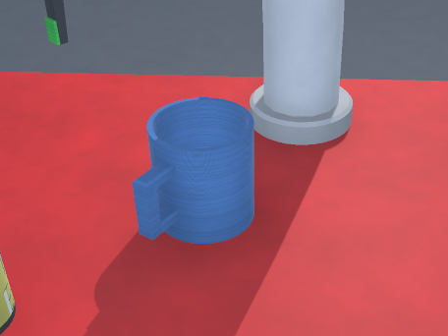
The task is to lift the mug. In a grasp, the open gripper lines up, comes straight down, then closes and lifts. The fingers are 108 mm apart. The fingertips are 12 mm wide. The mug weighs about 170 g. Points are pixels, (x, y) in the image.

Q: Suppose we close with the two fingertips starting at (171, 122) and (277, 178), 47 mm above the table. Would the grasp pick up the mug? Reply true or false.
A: true
